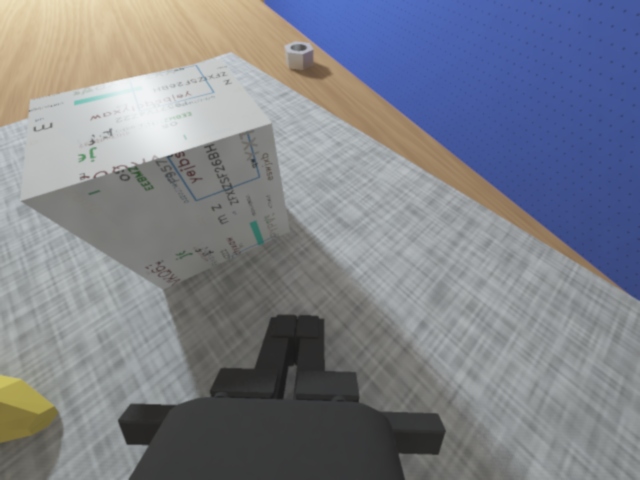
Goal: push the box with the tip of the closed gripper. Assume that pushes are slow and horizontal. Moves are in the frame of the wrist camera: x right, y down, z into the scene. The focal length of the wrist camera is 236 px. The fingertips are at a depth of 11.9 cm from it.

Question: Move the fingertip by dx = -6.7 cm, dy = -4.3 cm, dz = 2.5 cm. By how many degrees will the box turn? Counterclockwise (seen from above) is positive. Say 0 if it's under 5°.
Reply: -22
